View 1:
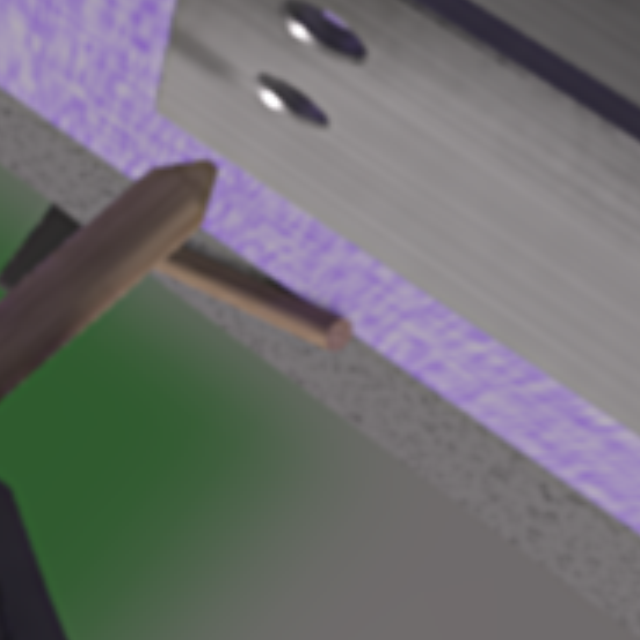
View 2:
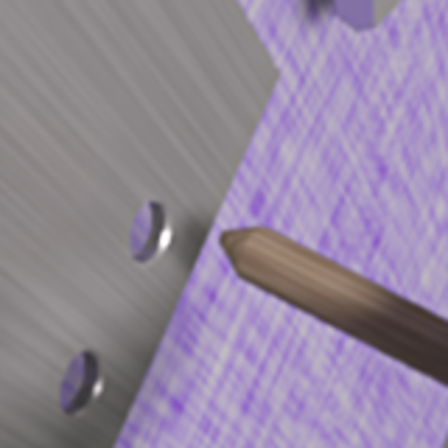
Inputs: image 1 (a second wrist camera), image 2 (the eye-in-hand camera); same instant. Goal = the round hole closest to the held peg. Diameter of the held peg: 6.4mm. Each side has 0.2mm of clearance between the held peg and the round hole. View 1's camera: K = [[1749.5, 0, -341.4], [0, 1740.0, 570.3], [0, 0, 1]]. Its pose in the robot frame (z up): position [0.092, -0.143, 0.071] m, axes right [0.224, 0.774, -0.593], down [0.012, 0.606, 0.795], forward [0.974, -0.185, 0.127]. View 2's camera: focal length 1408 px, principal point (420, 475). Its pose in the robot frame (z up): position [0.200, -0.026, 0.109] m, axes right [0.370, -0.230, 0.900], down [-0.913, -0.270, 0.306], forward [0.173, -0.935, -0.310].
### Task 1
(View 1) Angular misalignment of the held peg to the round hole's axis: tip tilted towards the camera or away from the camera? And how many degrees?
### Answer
Away, 6.8°
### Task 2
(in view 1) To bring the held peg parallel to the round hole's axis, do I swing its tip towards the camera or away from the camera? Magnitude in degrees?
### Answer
Towards, 6.8°
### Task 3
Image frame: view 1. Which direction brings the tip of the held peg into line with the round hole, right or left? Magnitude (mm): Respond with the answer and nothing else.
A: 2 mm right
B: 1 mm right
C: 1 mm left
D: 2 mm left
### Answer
A
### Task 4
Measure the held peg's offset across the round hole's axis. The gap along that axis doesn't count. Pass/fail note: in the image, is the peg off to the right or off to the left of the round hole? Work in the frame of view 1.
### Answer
Off to the left
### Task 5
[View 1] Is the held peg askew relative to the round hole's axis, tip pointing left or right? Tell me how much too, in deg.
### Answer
Right, 11.3°
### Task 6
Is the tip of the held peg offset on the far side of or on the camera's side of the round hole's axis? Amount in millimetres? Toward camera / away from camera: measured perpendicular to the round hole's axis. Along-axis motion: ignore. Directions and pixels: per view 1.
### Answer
Far side, 3 mm
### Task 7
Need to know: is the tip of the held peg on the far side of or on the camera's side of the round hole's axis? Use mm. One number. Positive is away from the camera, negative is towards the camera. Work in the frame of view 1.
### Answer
+3
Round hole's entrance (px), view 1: (290, 101)
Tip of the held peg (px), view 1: (212, 165)
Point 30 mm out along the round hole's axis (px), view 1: (57, 402)
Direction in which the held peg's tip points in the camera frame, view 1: [0.75, -0.66, -0.03]
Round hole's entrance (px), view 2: (150, 233)
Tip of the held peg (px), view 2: (221, 236)
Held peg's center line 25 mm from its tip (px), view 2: (425, 341)
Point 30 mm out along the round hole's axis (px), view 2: (401, 308)
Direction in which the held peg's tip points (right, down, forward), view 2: [-0.87, -0.47, 0.15]
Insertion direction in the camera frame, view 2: [-0.90, -0.31, 0.31]
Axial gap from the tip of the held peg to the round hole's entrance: 7 mm
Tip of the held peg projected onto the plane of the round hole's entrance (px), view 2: (167, 220)
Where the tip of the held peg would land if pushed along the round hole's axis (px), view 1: (265, 96)
